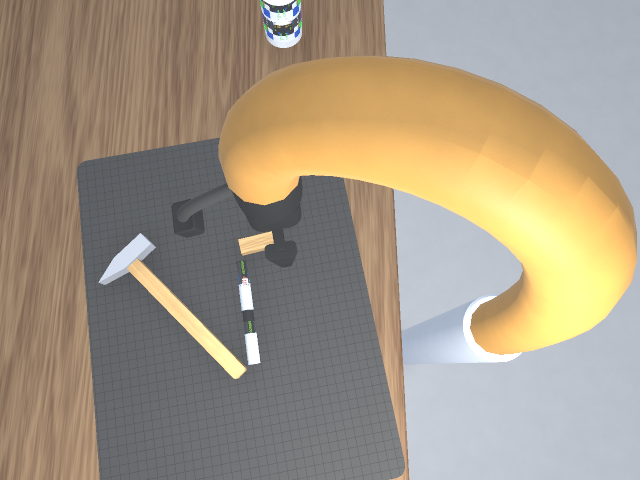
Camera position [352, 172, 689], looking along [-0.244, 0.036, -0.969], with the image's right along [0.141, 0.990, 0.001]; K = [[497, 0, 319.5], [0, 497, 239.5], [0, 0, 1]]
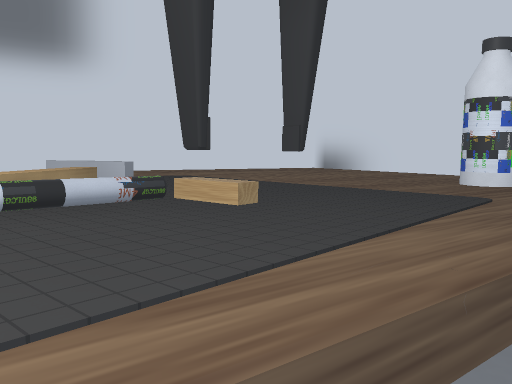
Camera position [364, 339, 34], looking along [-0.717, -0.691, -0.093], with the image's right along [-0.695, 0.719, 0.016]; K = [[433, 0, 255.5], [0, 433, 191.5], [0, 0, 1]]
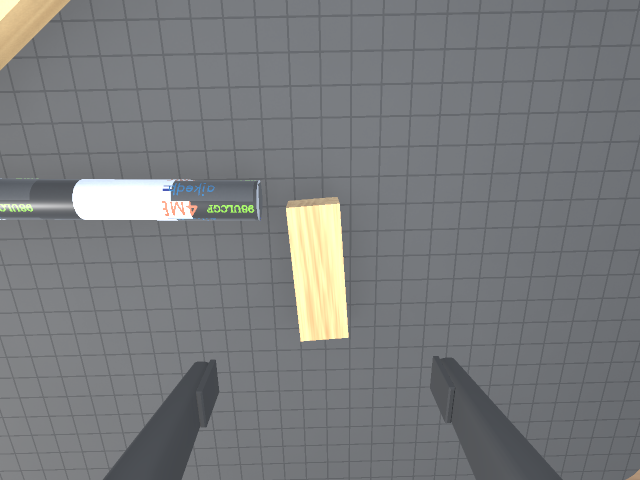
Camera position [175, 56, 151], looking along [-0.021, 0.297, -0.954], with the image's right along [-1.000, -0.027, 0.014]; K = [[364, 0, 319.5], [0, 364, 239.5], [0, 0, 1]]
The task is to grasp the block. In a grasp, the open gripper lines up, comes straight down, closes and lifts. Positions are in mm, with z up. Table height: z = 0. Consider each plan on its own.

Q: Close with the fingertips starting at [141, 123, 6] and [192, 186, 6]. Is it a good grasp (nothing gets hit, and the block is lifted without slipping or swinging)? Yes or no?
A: No

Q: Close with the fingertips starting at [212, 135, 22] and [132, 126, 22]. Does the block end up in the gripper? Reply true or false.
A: false

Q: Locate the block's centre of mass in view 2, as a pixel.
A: [214, 190]

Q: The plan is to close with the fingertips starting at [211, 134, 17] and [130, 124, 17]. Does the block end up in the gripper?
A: No.

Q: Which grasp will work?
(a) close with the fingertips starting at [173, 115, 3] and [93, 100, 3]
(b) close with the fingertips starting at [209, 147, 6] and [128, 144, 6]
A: (b)

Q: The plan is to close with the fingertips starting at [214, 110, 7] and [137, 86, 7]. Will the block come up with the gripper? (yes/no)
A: yes

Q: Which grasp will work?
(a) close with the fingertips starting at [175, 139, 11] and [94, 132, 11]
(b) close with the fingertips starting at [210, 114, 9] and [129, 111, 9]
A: (b)

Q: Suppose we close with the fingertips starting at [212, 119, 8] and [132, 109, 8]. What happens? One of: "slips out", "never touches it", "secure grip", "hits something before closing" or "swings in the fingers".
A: secure grip

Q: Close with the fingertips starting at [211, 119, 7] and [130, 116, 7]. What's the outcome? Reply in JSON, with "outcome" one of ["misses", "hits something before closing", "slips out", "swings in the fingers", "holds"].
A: {"outcome": "holds"}

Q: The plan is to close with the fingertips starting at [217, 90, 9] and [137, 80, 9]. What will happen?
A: A finger hits the marker on the way in.
